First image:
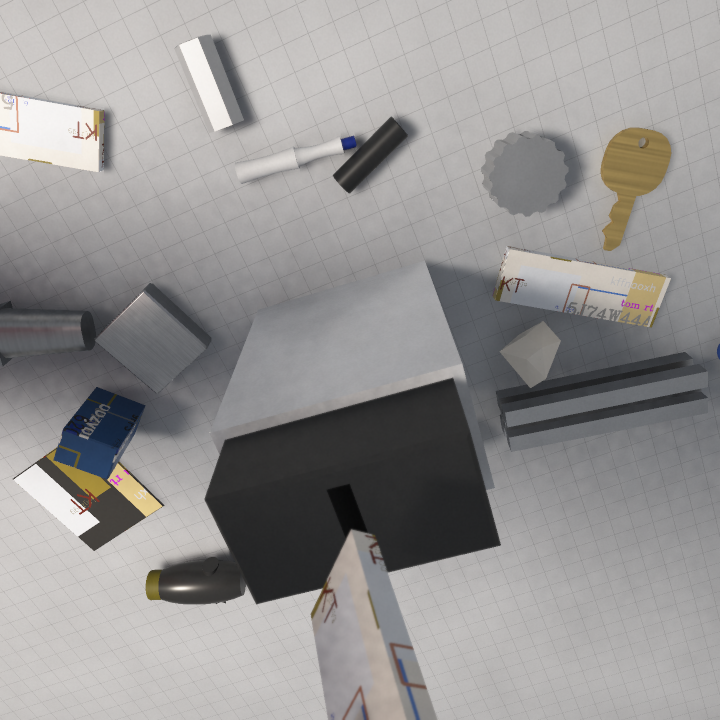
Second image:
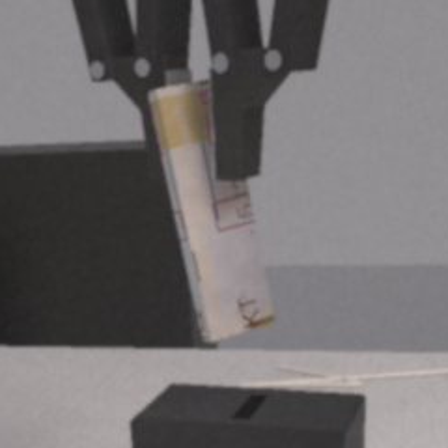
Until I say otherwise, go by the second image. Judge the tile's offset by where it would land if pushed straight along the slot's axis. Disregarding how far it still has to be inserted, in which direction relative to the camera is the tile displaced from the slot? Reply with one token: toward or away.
toward
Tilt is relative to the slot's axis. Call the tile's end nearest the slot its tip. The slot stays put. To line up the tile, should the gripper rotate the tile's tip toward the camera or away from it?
Rotate the tip 4.2° away from the camera.
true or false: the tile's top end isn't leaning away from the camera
false
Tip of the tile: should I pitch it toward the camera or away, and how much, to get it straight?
Away, 4.2°
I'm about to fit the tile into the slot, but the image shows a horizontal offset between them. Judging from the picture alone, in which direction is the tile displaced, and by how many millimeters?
Left, 2.6 mm.
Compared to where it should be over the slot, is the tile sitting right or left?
left
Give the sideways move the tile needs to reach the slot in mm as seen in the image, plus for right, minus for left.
+2.6 mm
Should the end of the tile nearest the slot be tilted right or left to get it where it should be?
left
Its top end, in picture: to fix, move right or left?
right
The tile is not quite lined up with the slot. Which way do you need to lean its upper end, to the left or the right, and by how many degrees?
To the right, 9.8°
